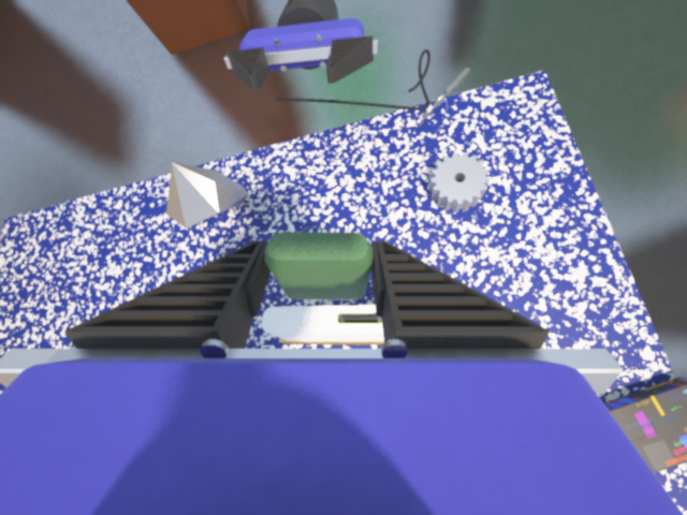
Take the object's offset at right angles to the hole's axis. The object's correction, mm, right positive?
4.4 mm
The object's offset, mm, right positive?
-4.4 mm
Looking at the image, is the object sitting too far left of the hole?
Yes
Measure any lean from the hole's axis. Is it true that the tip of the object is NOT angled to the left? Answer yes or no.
no
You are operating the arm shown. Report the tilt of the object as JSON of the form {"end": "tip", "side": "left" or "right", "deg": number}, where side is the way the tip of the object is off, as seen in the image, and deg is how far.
{"end": "tip", "side": "left", "deg": 10}
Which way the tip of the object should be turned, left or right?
It should be turned to the right.
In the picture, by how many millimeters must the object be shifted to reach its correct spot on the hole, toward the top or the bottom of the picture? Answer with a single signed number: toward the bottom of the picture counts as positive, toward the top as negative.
-4.8 mm
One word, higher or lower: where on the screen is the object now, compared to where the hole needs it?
lower
